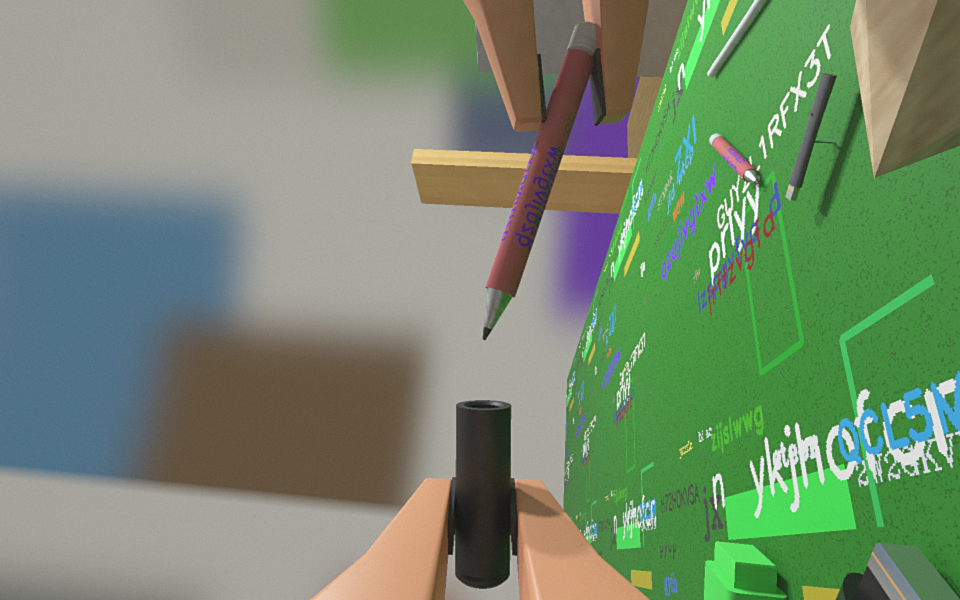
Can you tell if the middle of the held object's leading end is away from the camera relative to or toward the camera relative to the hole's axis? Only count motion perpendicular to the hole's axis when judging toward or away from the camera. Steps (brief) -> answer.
Leading end at (483, 340), hole at (483, 404)
Gap along the axis ≈ 15.6 mm
Pushed straight in, it lands at (483, 401)
Its miss has a component of 3.4 px away from the camera
Scale that way ≈ 0.7 px/mm
Offset = 3.4 / 0.7 = 4.9 mm
So: away
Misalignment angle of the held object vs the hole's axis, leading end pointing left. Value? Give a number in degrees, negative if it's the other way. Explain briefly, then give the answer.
Leading end at (483, 340)
50 mm back along its center line: (544, 161)
If it were straight, that would be at (485, 145)
The difference has a component of 60.5 px right
At about 3.83 px/mm, that's 60.5 / 3.83 = 15.8 mm
Its tail end leans asin(15.8 / 50) = 18° that way, so its leading end points left
So: 18
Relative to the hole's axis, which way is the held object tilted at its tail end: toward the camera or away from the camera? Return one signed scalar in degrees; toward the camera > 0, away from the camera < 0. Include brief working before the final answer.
If it were straight, the held object would be seen about 87° from end-on
It's seen about 92° from end-on
Its tail end leans 92 - 87 = 5° away from the camera, so its leading end points toward the camera
So: -5
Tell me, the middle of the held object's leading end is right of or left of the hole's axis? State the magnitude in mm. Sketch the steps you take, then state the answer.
Leading end at (483, 340), hole at (483, 404)
Gap along the axis ≈ 15.6 mm
Pushed straight in, it lands at (483, 401)
Its miss has a component of 0.4 px left
Scale that way ≈ 3.99 px/mm
Offset = 0.4 / 3.99 = 0.1 mm
So: left, 0.1 mm
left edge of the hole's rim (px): (466, 404)
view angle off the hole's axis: 80°
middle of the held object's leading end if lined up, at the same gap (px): (484, 341)
